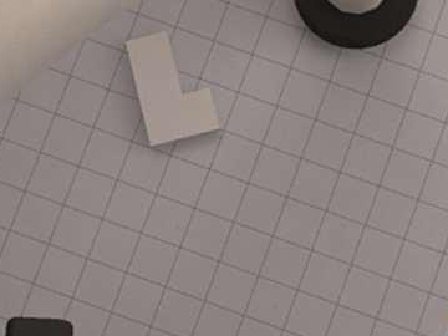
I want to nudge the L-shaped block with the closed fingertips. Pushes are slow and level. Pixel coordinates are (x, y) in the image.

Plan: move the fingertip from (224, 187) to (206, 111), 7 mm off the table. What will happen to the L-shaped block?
It slides, and turns counterclockwise by about 20° (seen from above).
